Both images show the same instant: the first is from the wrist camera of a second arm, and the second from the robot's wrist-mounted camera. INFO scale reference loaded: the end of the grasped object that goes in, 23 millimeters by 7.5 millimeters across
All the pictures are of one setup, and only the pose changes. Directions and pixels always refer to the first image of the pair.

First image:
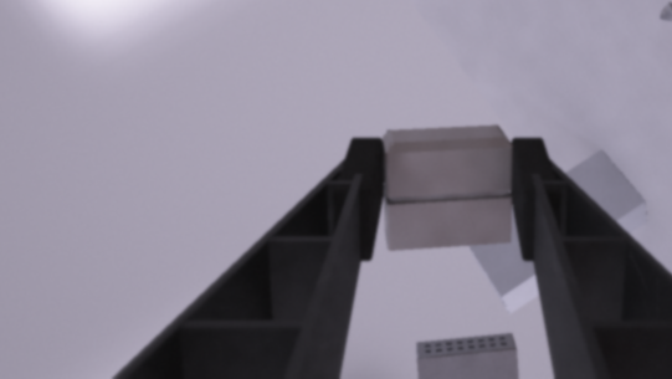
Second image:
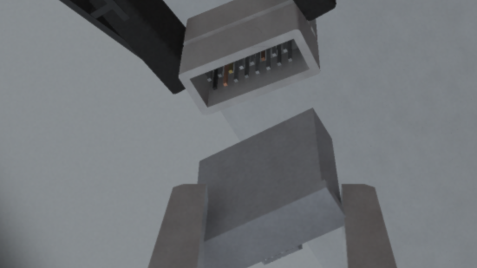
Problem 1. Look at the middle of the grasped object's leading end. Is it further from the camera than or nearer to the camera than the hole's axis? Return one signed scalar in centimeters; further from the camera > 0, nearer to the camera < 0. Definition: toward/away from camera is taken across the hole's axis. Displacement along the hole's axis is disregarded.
-0.03
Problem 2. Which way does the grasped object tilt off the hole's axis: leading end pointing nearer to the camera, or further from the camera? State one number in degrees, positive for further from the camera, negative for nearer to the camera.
4
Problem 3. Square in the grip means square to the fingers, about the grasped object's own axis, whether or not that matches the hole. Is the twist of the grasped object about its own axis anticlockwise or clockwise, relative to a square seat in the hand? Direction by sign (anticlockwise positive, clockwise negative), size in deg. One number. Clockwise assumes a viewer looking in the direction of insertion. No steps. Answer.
28
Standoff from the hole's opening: 2.74 cm

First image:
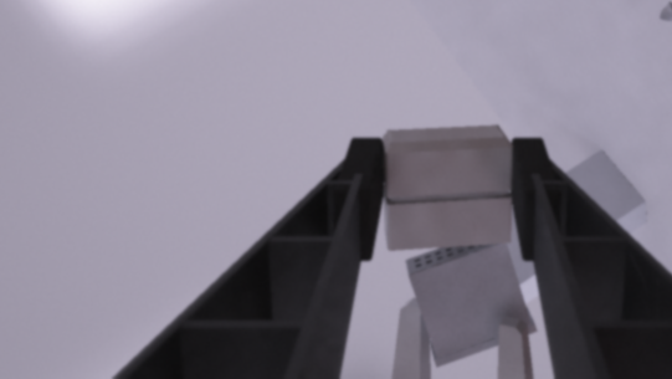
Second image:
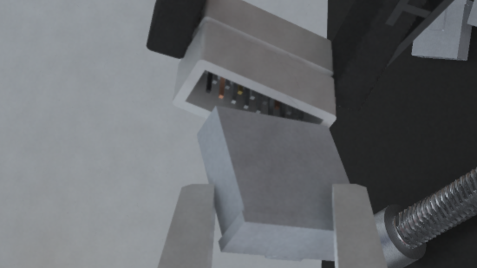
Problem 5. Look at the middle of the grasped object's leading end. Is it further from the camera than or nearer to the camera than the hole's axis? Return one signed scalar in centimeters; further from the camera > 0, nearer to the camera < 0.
0.02
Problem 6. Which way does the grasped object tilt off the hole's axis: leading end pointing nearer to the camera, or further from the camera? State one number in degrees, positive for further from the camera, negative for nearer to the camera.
-2
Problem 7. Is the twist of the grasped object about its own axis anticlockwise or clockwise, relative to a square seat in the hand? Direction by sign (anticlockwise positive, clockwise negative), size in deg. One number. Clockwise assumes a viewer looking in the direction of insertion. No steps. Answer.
-30
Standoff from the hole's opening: 0.38 cm

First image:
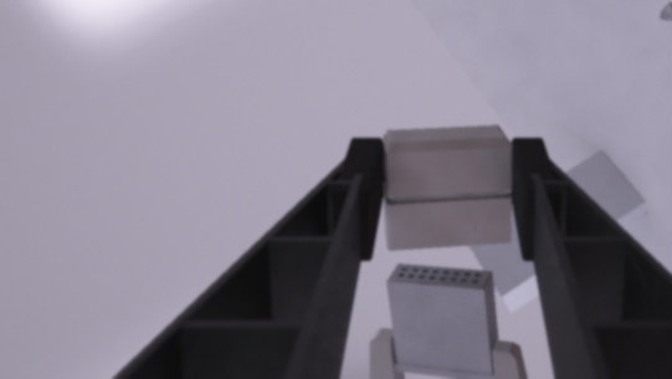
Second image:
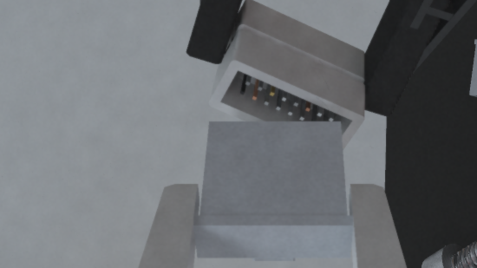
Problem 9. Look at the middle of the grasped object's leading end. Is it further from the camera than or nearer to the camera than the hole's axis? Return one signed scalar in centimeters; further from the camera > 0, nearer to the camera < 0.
-0.11
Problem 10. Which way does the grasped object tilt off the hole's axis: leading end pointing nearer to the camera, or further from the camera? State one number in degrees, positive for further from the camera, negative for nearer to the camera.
-3
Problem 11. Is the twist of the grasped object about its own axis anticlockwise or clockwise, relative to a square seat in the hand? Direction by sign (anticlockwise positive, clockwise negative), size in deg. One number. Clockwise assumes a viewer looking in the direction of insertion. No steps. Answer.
0
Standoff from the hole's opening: 0.93 cm
